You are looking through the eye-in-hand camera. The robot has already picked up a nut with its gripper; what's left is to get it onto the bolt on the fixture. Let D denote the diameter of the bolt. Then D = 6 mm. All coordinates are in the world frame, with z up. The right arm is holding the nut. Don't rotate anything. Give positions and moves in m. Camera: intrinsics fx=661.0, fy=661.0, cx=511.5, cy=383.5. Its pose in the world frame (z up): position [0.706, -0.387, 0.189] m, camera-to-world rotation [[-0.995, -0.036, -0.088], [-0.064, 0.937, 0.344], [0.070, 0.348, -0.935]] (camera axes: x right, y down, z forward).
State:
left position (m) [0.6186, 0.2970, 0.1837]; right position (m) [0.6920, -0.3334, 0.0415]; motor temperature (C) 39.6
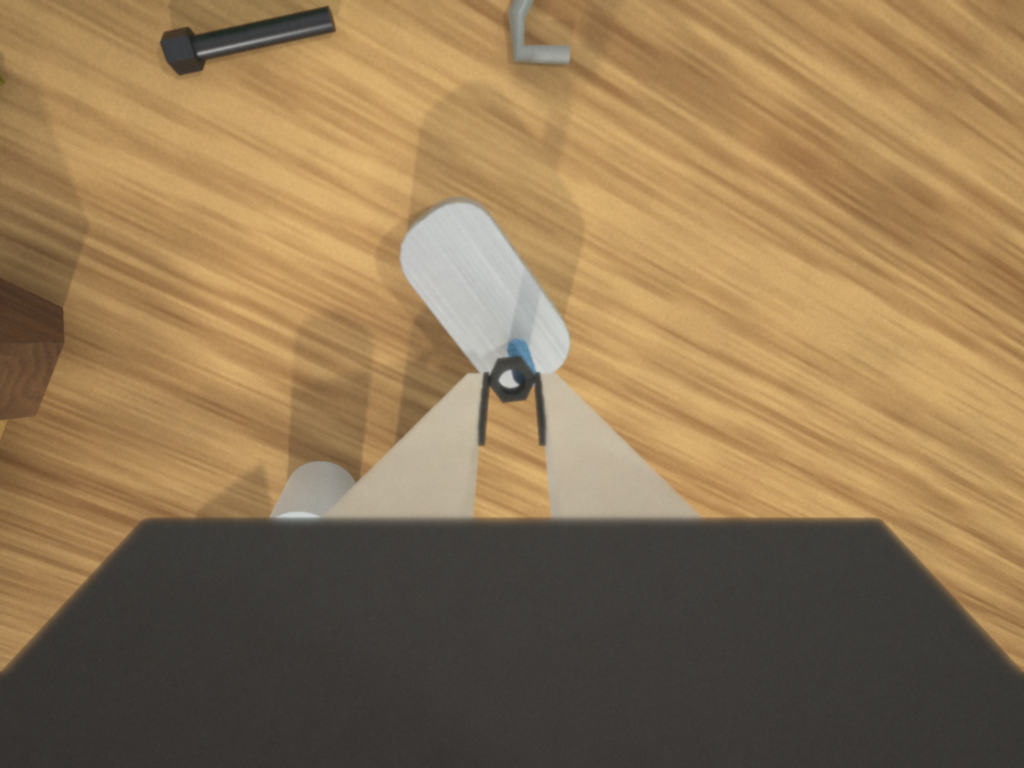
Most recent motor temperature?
39.6 C
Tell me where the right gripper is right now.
[0.6920, -0.3334, 0.0415]
